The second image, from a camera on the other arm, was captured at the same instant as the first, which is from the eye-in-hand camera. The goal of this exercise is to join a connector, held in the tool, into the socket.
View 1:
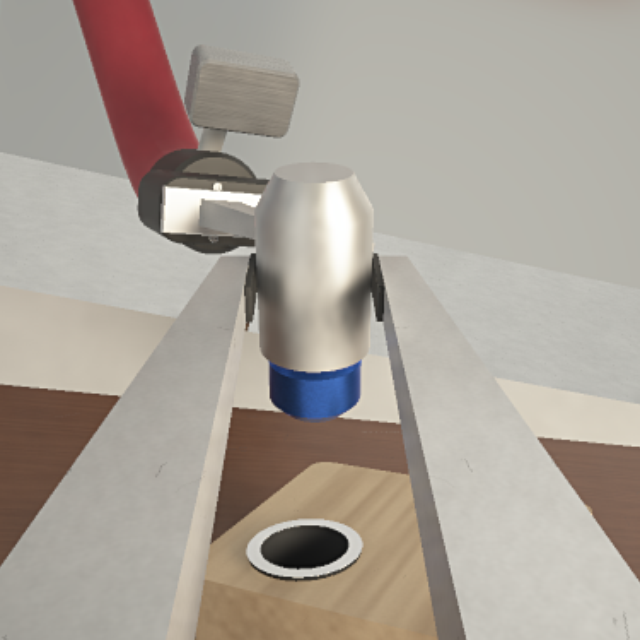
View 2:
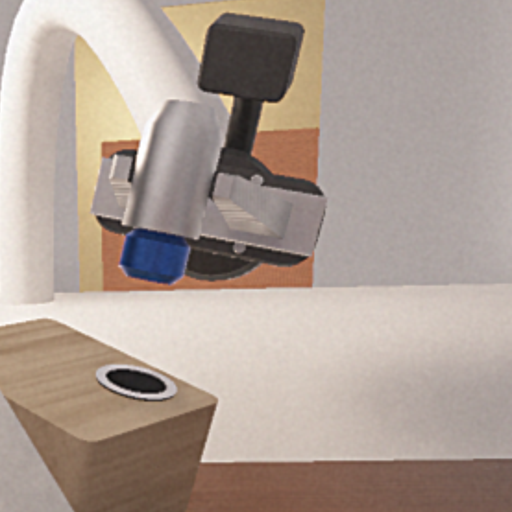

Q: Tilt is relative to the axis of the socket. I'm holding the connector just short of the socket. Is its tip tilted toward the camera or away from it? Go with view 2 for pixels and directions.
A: Toward the camera.
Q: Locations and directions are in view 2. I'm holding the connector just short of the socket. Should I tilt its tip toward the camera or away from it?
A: Away from the camera.
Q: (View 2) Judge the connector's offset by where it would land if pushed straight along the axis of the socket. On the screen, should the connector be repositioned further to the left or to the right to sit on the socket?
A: It should be repositioned further to the right.
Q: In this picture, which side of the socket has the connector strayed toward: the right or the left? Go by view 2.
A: It has strayed toward the left.
